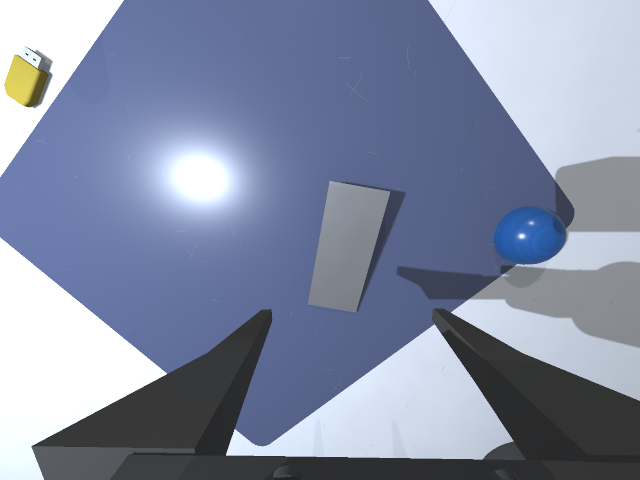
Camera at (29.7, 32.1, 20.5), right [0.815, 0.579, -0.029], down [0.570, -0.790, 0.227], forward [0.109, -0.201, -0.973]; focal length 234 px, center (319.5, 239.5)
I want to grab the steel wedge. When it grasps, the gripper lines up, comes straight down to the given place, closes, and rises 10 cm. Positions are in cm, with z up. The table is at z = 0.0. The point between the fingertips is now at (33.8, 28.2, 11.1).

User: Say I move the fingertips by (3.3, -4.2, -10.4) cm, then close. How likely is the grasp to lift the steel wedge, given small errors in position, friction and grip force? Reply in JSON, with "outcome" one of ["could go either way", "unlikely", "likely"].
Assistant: {"outcome": "unlikely"}

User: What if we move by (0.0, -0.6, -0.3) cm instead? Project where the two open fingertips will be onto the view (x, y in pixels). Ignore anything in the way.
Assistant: (266, 320) and (420, 319)

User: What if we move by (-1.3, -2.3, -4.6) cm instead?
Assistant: (252, 291) and (361, 291)

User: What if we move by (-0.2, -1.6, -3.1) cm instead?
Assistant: (266, 303) and (387, 303)

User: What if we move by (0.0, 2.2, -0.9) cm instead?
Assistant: (301, 270) and (456, 269)
